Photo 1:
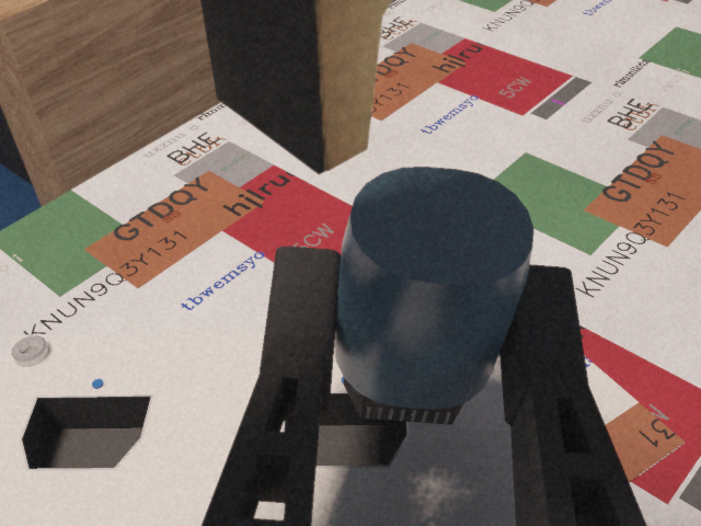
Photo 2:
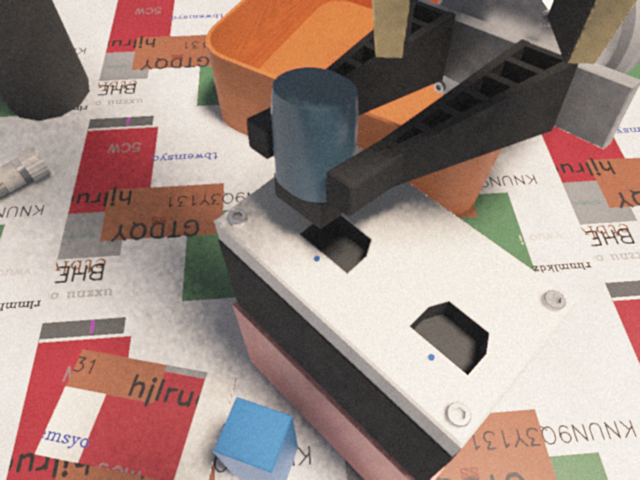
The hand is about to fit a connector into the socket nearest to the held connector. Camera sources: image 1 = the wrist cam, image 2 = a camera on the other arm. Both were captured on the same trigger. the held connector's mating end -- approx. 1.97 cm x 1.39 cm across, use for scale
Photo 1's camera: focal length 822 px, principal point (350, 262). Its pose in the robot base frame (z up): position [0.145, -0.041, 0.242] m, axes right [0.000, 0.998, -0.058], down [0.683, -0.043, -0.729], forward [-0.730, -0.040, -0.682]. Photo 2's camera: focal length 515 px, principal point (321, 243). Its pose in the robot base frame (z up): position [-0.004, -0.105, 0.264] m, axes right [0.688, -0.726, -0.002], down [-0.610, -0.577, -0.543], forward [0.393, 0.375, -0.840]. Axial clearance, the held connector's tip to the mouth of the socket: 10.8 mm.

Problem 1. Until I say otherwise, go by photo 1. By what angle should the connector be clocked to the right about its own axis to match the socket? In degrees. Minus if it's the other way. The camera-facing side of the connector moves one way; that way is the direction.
+1
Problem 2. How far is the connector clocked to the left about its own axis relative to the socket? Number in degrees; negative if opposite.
+1
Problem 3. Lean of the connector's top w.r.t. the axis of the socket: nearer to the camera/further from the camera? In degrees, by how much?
nearer, 9°
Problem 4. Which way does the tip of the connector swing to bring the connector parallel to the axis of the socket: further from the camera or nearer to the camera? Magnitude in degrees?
nearer, 9°
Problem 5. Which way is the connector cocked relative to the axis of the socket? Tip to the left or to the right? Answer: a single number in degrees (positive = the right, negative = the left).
-7
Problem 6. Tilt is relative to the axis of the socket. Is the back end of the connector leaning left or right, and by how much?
Right, 7°
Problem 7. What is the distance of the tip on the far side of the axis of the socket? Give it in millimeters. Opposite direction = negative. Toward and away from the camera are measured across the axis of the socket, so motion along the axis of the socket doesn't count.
+0.2
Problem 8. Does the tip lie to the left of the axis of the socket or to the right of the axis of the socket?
right
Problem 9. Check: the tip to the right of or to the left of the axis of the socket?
right
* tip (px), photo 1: (406, 382)
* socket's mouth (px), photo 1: (345, 428)
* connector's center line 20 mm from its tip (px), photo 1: (422, 308)
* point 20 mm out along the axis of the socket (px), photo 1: (336, 348)
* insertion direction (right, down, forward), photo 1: [0.06, 0.73, 0.68]
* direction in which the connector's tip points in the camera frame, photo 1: [-0.06, 0.62, 0.78]
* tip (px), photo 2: (314, 201)
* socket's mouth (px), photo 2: (339, 239)
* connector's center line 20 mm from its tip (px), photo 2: (314, 147)
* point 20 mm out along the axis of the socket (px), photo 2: (341, 200)
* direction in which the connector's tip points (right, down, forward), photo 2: [-0.01, 0.69, 0.72]
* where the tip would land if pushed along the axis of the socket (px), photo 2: (314, 222)
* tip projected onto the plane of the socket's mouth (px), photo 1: (407, 423)
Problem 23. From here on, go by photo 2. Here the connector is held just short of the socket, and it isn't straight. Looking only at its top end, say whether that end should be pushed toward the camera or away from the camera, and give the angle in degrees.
Toward the camera, 11°
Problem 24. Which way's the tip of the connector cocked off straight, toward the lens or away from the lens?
Toward
